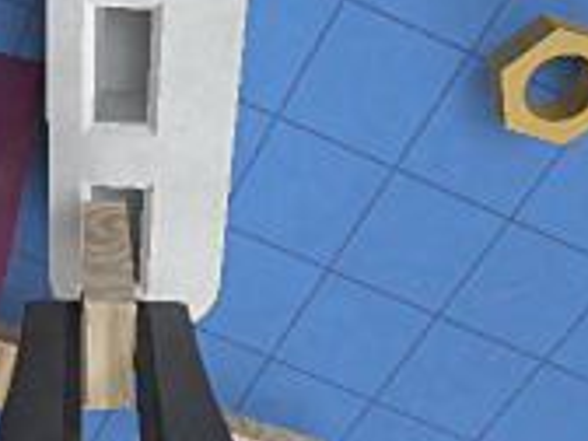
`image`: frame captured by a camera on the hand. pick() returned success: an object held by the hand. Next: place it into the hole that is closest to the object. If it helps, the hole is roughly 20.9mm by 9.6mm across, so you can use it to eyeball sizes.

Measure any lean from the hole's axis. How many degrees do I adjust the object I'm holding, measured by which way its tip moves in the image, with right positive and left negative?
6.4°

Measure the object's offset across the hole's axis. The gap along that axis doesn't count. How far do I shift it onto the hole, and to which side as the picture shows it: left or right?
2 mm to the right

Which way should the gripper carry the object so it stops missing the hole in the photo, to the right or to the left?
It should carry it to the right.

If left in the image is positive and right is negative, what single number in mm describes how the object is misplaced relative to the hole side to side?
+2 mm

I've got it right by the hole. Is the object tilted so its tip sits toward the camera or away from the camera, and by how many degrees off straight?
Tip away from the camera, 2.9°
